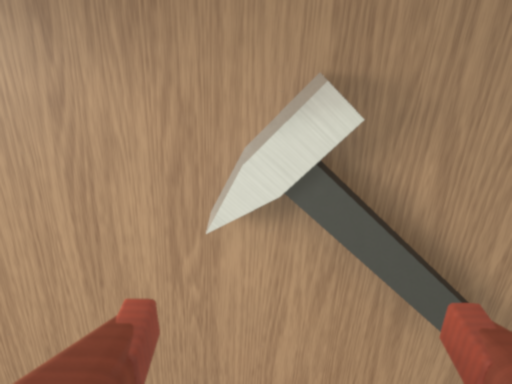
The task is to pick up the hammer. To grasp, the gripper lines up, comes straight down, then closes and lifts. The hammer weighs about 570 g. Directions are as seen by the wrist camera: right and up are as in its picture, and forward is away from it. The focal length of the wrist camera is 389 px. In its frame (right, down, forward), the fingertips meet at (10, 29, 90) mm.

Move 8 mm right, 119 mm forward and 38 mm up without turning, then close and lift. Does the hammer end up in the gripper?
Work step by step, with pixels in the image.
Open fingertips: (229, 175) and (351, 177)
Their height above the table: 30 mm
Way in: clear.
Between the pads: nothing. They close 2 mm short of it.
Answer: No.

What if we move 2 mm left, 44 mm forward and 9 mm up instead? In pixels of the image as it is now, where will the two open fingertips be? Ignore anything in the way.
(183, 249) and (374, 251)

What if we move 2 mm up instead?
(160, 306) and (444, 310)
